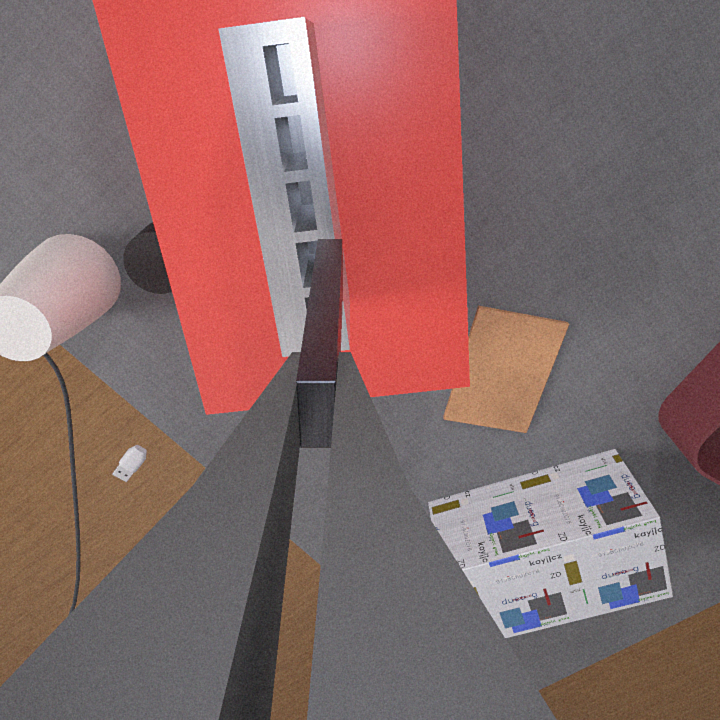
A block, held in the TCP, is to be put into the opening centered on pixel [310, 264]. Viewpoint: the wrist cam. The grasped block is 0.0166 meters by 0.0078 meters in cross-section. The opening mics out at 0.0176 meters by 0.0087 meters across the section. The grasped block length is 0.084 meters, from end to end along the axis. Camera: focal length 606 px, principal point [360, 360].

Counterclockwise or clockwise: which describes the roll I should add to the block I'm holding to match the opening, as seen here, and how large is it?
Counterclockwise, 6°.

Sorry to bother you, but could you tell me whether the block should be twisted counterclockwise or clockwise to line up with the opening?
Counterclockwise

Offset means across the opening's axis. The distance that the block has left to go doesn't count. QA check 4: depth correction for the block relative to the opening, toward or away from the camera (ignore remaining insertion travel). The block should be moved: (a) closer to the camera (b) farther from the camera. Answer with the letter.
b

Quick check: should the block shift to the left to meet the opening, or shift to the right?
It should shift to the left.

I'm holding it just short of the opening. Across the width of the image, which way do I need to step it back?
To the left.

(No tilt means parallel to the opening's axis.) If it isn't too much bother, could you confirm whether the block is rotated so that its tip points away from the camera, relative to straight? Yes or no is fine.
No
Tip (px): [330, 263]
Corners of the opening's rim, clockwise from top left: [295, 243], [318, 240], [325, 285], [302, 288]
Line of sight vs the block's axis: 21°
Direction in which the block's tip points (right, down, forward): [-0.01, -0.51, 0.86]
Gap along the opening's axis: 30 mm
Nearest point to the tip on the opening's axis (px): [305, 293]
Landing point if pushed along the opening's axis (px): [333, 237]
